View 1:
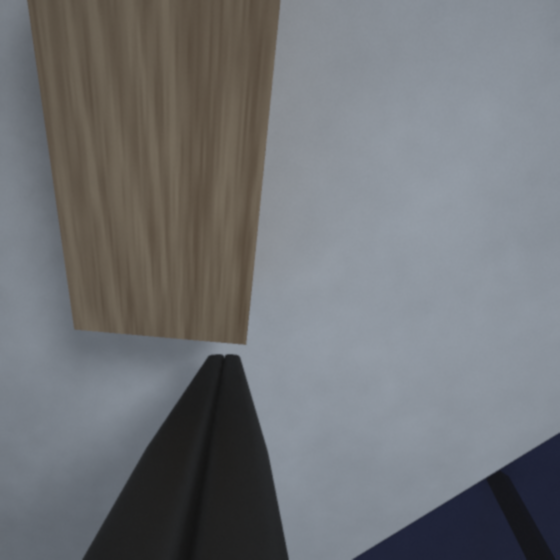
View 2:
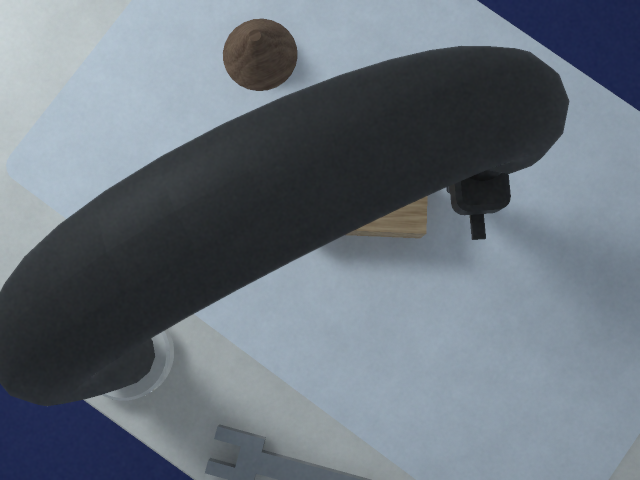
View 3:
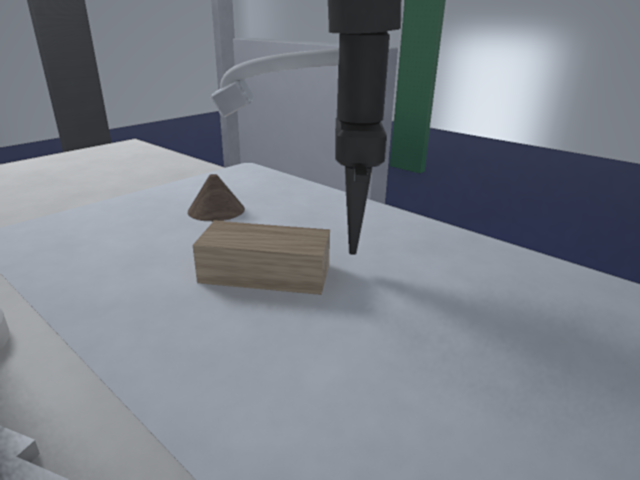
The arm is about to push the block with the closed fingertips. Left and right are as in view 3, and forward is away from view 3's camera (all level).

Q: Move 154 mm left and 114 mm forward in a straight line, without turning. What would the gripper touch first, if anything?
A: The block
